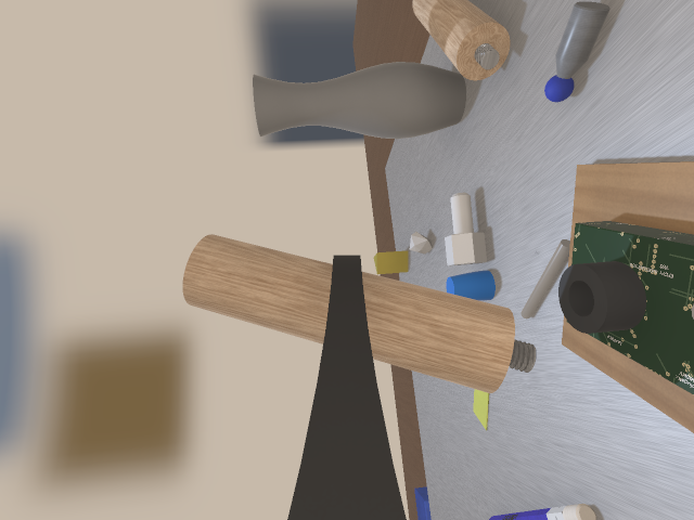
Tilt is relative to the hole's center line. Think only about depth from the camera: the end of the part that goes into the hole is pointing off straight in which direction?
Toward the camera
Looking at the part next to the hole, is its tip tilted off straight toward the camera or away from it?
Its tip is tilted off toward the camera.
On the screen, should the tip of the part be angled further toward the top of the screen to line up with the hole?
Yes
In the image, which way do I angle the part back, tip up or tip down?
Tip up
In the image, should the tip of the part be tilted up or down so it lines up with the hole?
up
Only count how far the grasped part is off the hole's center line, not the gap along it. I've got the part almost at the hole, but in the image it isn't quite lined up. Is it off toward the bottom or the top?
bottom
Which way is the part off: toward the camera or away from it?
Away from the camera, 13.8 mm.
